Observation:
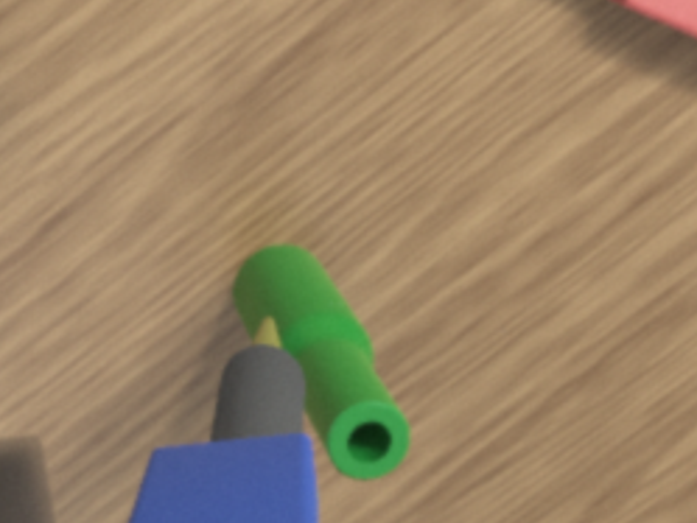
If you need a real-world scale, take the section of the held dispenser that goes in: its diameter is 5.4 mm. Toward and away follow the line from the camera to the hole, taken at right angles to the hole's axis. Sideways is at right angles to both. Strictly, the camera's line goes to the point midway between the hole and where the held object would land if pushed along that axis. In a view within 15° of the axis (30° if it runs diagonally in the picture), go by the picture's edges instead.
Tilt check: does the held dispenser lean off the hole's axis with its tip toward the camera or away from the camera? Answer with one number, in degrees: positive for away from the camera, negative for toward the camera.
9.4
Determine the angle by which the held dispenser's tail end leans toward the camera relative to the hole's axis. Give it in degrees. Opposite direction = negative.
9.4
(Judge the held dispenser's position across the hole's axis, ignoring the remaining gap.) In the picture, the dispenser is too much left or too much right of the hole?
Too much left
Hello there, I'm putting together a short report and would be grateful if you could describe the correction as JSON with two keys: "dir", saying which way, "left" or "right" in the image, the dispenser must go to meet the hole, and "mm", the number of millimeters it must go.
{"dir": "right", "mm": 3.3}
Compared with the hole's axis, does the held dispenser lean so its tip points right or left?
right
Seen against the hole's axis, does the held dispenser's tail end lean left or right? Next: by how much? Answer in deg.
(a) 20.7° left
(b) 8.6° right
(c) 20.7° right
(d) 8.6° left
d
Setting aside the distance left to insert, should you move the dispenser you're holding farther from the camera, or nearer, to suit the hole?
Farther
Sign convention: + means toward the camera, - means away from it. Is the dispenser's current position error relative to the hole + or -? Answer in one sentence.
The error is +.
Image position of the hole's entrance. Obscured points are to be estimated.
(369, 442)
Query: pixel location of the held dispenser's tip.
(268, 321)
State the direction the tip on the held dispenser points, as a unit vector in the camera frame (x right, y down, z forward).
[0.00, -0.32, 0.95]
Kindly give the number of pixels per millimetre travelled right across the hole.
7.8
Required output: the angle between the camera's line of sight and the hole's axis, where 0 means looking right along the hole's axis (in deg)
27.4°
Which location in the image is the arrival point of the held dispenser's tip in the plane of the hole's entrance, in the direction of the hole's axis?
(241, 270)
